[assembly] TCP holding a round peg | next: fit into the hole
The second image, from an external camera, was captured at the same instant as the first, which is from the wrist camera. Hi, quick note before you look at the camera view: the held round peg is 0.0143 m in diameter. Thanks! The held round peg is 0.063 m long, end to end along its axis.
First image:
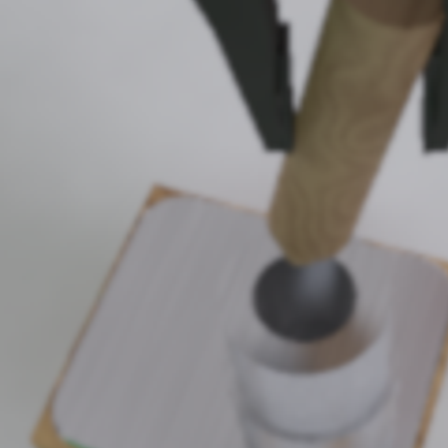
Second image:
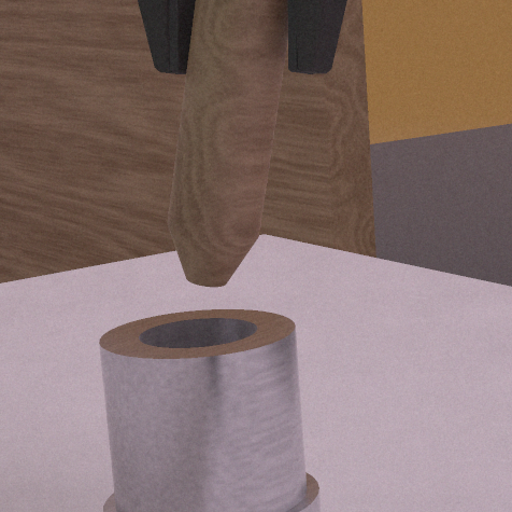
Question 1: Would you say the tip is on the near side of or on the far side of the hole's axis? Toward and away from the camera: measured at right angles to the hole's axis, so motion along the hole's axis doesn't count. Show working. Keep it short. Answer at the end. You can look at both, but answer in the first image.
The first image: tip at (300, 249), hole at (304, 295)
The second image: tip at (206, 280), hole at (198, 332)
Let g be the gap along the axis, d the offset away from the first image's camera, and s the offset to the right in the first image
s ≈ 0.1 mm
In the first image it looks 7.9 mm out along the axis: 0.48 g + 0.88 d = 7.9
In the second image it looks 8.1 mm out along the axis: 0.97 g + 0.23 d - 0.09 s = 8.1
Solving: g = 7.2 mm, d = 5.1 mm
Answer: Far side
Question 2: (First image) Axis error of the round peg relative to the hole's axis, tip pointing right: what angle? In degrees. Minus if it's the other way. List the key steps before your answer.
Tip at (300, 249)
50 mm back along its center line: (369, 53)
If it were straight, that would be at (282, 48)
The difference has a component of 86.7 px right
At about 7.71 px/mm, that's 86.7 / 7.71 = 11.2 mm
Its top leans asin(11.2 / 50) = 13° that way, so its tip points left
Answer: -13
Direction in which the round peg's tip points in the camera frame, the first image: [-0.23, 0.59, 0.77]
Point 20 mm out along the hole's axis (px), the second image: (187, 206)
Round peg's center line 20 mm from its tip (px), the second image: (223, 158)
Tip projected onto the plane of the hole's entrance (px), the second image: (210, 324)
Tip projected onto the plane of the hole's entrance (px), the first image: (302, 270)
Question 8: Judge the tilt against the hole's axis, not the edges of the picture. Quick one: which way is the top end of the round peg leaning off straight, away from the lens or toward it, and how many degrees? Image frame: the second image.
Toward the lens, 6°
